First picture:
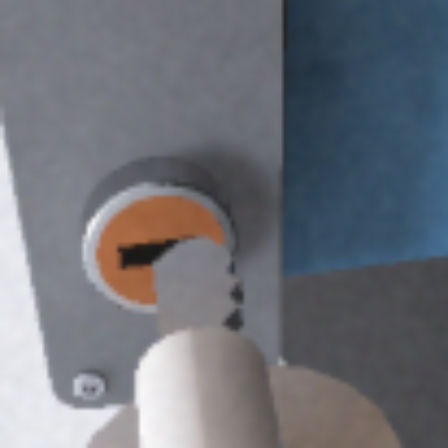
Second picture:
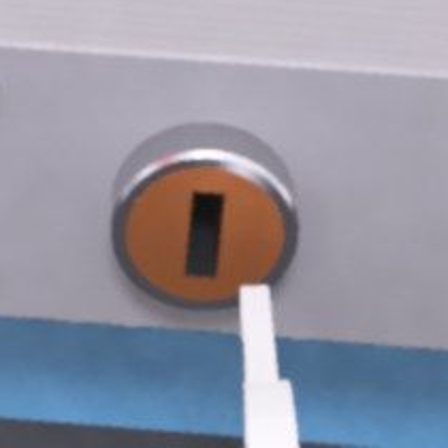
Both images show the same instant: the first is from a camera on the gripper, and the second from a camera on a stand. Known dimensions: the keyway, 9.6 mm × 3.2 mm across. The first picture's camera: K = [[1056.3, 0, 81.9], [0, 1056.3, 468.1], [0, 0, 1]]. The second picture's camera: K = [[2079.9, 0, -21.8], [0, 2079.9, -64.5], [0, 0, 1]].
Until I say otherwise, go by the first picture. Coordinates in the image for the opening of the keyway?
(160, 252)
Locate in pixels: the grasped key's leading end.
(194, 248)
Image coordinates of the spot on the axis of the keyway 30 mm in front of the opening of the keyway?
(192, 426)
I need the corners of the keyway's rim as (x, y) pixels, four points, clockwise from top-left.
(117, 246), (201, 235), (202, 258), (120, 269)
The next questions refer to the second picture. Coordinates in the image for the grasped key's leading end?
(254, 310)
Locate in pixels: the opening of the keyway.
(204, 234)
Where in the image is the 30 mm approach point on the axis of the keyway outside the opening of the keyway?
(213, 434)
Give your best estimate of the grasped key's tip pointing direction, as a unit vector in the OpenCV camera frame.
[0.07, -0.38, 0.92]
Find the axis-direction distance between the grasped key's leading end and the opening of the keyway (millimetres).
7.2 mm
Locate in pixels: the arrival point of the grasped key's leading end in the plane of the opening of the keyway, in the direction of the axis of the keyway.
(250, 267)
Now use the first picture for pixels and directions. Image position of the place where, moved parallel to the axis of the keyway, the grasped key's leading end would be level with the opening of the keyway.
(186, 213)
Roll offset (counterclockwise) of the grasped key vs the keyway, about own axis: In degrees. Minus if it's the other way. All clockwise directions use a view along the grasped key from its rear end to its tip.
+7.6
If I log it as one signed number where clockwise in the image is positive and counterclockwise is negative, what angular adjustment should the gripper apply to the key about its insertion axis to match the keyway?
7.6°
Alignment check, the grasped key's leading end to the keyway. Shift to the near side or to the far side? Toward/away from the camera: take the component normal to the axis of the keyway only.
far side
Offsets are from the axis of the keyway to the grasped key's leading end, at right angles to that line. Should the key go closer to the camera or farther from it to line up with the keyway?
Farther
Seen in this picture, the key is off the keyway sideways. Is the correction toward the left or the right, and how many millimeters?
Toward the left, 3.7 mm
